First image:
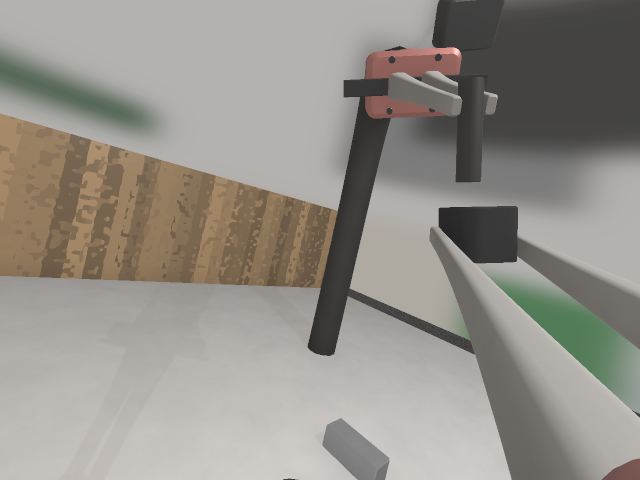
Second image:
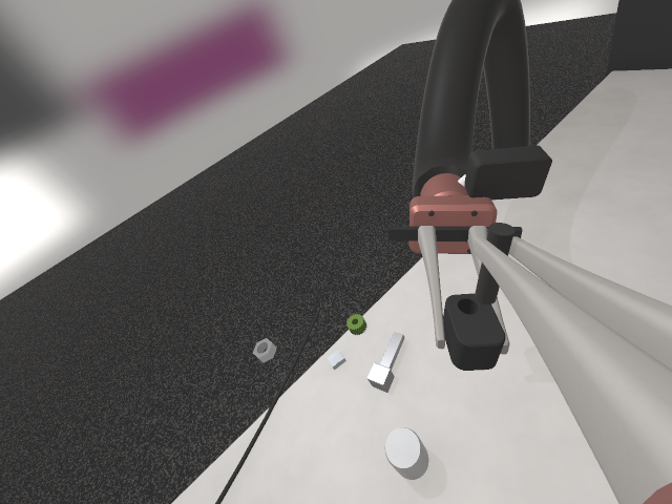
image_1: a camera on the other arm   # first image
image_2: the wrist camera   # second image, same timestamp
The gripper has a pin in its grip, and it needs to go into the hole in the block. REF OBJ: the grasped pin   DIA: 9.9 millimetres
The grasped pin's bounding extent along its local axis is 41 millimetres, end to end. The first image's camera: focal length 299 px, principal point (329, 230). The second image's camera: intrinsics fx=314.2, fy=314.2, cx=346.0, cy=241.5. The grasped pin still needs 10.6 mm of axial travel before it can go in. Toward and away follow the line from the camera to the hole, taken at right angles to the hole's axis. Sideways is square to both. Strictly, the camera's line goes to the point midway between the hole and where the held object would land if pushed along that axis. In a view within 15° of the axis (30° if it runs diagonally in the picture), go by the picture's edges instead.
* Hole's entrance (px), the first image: (485, 206)
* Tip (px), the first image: (468, 182)
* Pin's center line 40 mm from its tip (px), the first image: (471, 83)
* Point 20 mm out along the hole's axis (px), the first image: (486, 158)
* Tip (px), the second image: (485, 297)
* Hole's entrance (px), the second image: (468, 306)
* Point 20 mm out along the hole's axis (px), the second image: (474, 279)
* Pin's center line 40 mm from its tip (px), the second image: (501, 230)
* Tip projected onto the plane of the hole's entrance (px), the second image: (481, 310)
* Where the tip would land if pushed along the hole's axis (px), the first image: (467, 206)
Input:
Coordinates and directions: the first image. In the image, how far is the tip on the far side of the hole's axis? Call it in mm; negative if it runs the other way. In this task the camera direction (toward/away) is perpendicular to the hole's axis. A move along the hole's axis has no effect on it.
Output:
0.3
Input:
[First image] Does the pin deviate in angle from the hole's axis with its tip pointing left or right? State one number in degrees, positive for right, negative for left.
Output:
-1.0
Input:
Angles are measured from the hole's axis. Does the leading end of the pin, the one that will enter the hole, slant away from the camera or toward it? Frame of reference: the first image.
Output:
away
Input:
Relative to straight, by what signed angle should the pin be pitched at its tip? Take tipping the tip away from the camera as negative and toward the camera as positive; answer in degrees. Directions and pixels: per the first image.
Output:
+2.6°
